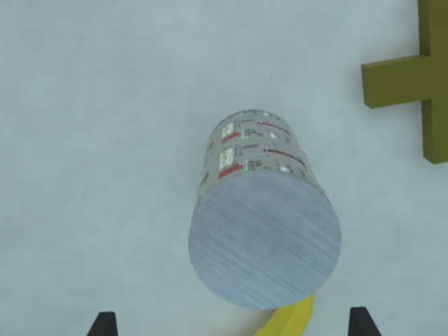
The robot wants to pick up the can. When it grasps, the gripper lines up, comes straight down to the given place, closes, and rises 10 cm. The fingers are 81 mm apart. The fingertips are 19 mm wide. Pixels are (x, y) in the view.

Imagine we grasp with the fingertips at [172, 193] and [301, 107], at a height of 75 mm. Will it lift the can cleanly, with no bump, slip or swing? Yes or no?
No
